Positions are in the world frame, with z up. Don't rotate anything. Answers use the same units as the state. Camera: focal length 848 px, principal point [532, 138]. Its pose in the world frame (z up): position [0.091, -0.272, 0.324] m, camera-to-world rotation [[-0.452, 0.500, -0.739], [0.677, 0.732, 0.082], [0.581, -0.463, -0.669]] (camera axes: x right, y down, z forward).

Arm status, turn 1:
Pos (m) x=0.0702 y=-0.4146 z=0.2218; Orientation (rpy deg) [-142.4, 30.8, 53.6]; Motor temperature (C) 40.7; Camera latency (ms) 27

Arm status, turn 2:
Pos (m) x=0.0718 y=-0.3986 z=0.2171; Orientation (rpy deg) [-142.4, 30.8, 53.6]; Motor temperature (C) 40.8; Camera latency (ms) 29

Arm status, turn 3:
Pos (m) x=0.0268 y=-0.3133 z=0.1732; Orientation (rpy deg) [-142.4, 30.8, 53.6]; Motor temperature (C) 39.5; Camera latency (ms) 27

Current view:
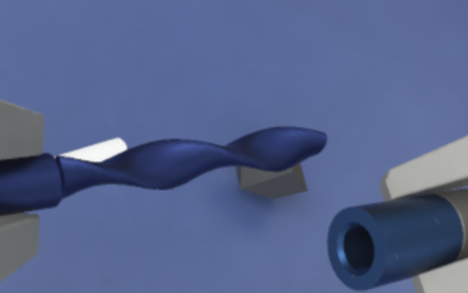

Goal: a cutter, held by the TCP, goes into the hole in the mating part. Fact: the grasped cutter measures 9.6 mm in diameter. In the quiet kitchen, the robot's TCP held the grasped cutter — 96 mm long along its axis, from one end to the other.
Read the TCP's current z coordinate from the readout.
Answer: 0.1732 m
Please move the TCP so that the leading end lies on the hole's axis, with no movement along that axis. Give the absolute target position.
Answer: x=0.0375 y=-0.2911 z=0.1713
